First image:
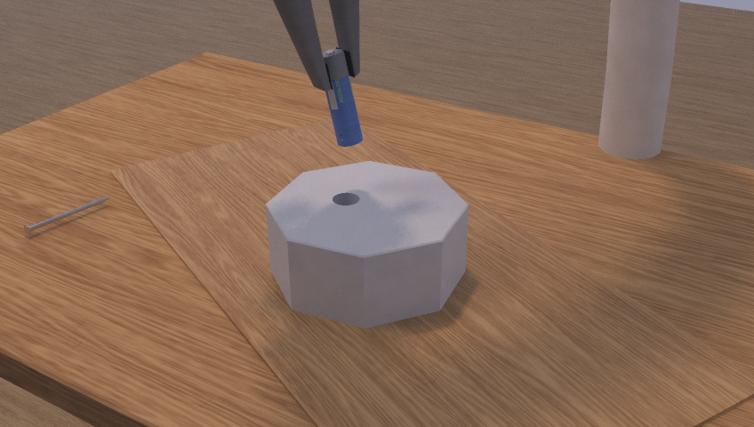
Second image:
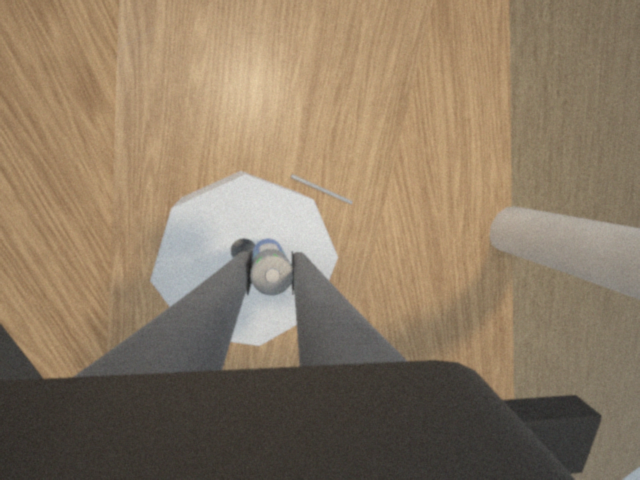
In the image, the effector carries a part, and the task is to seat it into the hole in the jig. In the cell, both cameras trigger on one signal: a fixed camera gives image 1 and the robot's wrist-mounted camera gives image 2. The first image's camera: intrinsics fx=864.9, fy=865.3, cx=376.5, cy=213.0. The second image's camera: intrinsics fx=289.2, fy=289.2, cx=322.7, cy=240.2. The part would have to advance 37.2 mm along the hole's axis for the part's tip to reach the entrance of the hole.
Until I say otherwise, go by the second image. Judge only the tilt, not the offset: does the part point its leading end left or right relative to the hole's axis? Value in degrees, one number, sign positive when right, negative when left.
4

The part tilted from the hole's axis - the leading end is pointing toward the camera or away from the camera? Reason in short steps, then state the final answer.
Leading end at (268, 252)
50 mm back along its center line: (271, 268)
If it were straight, that would be at (283, 283)
The difference has a component of 17.4 px toward the camera
At about 1.88 px/mm, that's 17.4 / 1.88 = 9.3 mm
Its back end leans asin(9.3 / 50) = 11° that way, so its leading end points away from the camera
=> Away

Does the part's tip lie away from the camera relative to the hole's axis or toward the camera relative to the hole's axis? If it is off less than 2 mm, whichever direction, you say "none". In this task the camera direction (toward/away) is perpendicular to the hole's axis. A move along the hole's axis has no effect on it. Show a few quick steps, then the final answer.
The second image: leading end at (268, 252), hole at (243, 250)
The first image: leading end at (350, 141), hole at (346, 199)
Let g be the gap along the axis, d the offset away from the second image's camera, and s the offset to the right in the second image
s ≈ 15.2 mm
In the second image it looks 4.6 mm out along the axis: 0.31 g + 0.95 d - 0.1 s = 4.6
In the first image it looks 40.2 mm out along the axis: 0.89 g - 0.26 d + 0.38 s = 40.2
Solving: g = 37.0 mm, d = -5.6 mm
=> Toward

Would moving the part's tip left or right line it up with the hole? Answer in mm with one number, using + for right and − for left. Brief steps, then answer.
Leading end at (268, 252), hole at (243, 250)
Gap along the axis ≈ 37.2 mm
Pushed straight in, it lands at (260, 237)
Its miss has a component of 20.5 px right
Scale that way ≈ 1.35 px/mm
Offset = 20.5 / 1.35 = 15.2 mm
=> -15.2
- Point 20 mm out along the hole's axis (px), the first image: (345, 173)
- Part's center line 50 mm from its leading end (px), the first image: (335, 74)
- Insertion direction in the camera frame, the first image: [0.01, 0.88, 0.48]
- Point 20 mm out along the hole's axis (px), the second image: (245, 259)
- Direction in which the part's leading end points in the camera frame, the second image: [-0.21, -0.11, 0.97]
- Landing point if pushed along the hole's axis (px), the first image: (351, 188)
